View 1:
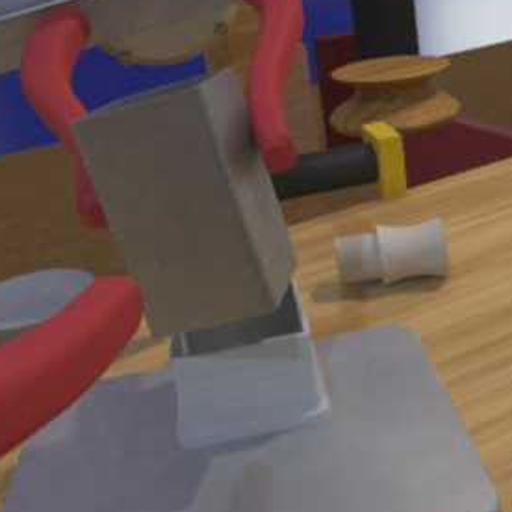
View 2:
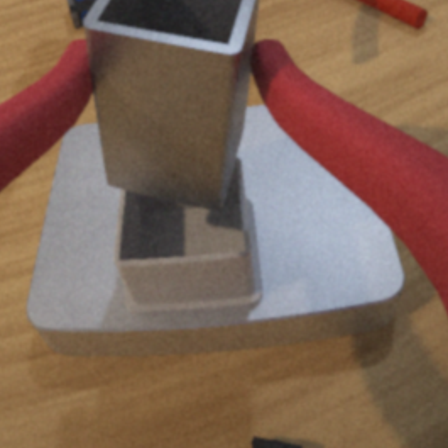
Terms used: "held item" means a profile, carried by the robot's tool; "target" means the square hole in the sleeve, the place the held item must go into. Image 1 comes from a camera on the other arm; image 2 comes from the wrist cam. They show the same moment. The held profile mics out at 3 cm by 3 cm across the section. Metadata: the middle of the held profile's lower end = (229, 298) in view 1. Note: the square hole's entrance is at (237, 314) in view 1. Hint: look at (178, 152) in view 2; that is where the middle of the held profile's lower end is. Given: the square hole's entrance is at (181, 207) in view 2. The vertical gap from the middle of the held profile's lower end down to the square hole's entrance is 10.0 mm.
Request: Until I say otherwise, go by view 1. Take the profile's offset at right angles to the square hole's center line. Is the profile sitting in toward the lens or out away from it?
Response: in
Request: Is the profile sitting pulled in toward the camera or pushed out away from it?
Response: Pulled in toward the camera, 10 mm.
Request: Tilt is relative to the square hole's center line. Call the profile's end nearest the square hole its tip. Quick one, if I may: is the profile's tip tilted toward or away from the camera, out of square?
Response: Toward
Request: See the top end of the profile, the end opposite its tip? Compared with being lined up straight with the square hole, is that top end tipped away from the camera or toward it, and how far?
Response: Away from the camera, 6 degrees.
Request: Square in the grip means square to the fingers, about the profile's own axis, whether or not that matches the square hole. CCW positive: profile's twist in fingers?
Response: -16°
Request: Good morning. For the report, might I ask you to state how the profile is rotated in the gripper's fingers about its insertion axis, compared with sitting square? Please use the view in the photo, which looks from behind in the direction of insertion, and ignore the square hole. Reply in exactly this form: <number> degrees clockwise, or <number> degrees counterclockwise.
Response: 16 degrees clockwise
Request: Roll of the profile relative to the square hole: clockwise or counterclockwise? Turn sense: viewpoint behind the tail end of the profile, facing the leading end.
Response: clockwise
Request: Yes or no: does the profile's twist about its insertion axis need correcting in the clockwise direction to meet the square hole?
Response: No
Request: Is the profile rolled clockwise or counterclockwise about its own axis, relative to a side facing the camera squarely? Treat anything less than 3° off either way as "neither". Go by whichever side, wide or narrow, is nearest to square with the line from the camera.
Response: clockwise
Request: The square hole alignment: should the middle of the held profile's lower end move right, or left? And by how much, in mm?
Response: right, 1 mm
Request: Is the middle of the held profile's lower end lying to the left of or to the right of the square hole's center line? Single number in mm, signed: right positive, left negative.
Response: -1
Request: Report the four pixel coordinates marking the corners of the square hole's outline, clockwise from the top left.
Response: (178, 300), (290, 279), (303, 331), (174, 356)
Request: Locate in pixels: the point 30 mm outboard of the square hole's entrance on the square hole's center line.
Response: (216, 204)
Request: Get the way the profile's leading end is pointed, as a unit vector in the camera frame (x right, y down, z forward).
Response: [0.28, 0.92, 0.28]
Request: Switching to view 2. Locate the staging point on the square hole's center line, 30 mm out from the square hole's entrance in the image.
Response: (161, 125)
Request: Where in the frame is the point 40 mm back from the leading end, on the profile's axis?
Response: (178, 34)
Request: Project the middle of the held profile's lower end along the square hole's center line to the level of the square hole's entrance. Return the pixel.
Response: (183, 177)
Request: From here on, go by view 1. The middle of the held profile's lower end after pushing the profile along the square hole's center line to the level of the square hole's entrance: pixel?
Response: (236, 334)
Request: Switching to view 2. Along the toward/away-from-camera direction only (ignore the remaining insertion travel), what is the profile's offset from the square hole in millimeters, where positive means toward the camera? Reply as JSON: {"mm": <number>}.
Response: {"mm": -10}
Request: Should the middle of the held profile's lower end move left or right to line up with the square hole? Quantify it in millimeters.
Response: left, 2 mm
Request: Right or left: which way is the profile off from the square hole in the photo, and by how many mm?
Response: Right, 2 mm
